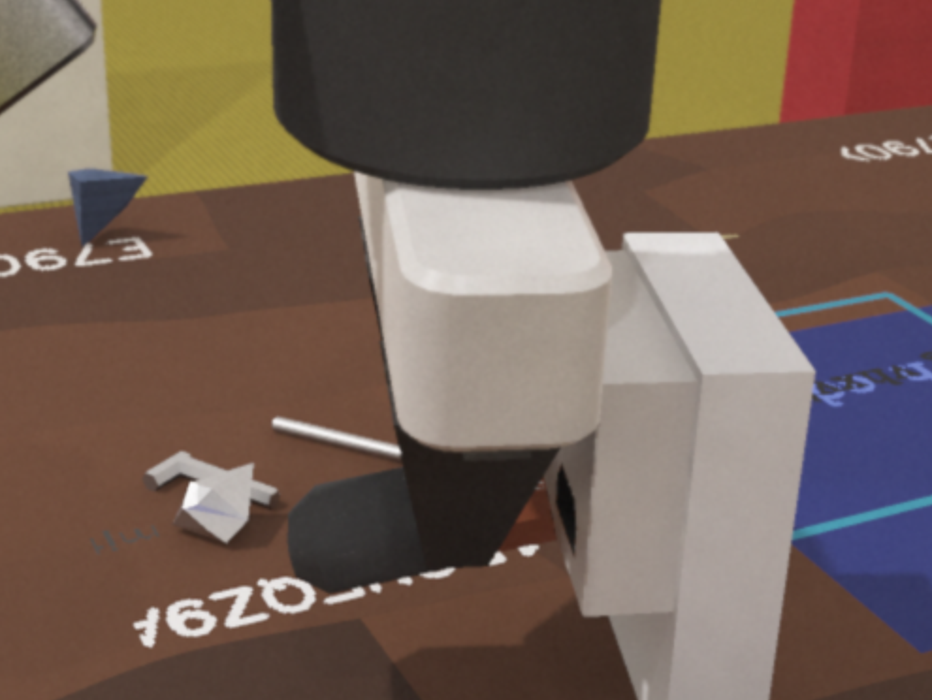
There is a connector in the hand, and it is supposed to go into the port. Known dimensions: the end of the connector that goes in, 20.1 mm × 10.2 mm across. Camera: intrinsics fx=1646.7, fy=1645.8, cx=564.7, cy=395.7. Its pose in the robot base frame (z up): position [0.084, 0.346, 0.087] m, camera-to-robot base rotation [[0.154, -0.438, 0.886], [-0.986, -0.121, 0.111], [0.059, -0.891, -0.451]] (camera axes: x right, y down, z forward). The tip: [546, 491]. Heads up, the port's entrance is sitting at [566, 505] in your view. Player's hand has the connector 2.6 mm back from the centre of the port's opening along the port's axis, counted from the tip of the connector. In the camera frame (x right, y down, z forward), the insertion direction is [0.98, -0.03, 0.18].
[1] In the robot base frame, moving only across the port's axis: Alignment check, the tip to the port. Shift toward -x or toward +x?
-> -x
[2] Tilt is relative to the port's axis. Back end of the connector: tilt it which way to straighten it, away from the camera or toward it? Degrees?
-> Toward the camera, 9°
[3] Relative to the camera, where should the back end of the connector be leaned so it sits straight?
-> Toward the camera
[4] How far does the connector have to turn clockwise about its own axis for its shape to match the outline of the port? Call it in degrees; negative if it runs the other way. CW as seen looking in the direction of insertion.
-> -2
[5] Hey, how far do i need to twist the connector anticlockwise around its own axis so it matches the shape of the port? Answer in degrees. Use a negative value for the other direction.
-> 2
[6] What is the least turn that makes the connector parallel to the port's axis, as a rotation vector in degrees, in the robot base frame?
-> [12, 4, 3]
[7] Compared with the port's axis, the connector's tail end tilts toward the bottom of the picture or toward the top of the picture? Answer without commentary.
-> Down
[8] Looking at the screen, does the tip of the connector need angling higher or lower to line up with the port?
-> Lower
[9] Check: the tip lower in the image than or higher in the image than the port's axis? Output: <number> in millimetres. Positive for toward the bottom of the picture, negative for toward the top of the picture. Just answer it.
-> -3.1
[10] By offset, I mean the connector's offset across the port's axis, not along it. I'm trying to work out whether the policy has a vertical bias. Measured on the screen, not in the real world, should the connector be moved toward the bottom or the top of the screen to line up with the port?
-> Bottom
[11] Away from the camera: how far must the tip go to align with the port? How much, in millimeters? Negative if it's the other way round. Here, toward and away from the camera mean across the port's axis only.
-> -7.0
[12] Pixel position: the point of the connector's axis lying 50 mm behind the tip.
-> [301, 543]
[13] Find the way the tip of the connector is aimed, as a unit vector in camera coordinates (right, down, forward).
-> [0.98, -0.20, 0.04]
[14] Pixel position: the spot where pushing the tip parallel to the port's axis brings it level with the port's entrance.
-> [559, 490]
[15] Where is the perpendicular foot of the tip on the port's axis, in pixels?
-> [553, 506]
